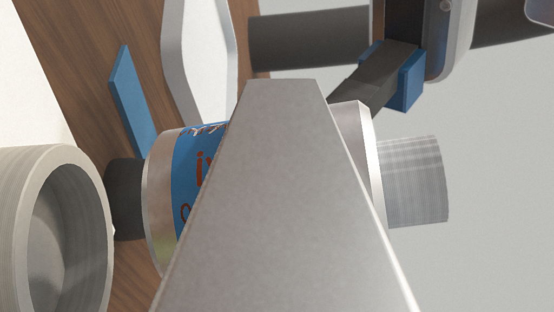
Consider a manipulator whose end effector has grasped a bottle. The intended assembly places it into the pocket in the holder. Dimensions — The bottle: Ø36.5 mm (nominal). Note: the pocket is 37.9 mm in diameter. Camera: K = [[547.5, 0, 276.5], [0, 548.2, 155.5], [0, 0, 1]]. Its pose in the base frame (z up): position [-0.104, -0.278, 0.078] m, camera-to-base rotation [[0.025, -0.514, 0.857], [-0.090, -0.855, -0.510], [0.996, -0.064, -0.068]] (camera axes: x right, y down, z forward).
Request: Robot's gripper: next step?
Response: Tilt the bottle's tail end 4 degrees toward the bottom of the picture and 6 degrees away from the viewer, pivoting on its leading end. Move the bottle 7.1 mm toward the bottom of the picture and 5.1 mm toward the viewer. Then slide it straight in.
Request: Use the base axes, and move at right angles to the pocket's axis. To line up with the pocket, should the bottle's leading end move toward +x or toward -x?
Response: -x
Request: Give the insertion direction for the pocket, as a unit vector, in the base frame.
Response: [0.00, 0.00, -1.00]
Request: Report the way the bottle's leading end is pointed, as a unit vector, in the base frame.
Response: [0.03, -0.11, -0.99]
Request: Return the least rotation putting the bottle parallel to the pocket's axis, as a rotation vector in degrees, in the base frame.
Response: [7, 2, 0]
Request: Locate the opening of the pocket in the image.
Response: [73, 252]
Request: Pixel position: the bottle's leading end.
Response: [172, 213]
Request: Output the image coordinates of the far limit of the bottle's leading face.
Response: [195, 213]
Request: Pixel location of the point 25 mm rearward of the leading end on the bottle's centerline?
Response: [283, 198]
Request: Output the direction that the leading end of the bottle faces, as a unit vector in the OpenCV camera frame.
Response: [-0.98, 0.14, 0.15]
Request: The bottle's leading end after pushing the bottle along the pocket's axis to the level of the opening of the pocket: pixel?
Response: [83, 218]
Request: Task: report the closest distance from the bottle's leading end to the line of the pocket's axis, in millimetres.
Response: 8.8 mm
